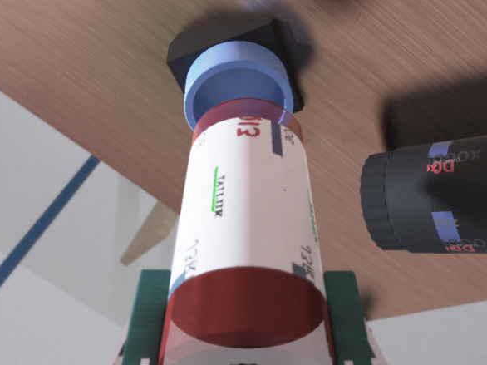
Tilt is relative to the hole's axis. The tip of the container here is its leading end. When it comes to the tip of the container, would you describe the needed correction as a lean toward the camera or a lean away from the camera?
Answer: Away

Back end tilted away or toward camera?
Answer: away

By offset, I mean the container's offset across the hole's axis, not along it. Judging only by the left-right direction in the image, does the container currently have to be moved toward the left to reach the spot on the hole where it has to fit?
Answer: Yes

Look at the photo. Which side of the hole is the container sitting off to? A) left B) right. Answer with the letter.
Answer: B

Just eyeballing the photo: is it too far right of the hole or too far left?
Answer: It's too far right.

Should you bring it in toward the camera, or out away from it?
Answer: Out away from it

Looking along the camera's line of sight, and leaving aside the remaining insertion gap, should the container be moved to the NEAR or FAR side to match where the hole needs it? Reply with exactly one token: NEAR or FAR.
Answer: FAR

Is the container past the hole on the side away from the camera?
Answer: No

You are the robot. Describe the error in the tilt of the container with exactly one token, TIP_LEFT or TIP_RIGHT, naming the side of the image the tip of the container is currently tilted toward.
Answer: TIP_RIGHT

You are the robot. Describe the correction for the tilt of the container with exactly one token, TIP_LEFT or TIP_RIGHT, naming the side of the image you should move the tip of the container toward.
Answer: TIP_LEFT
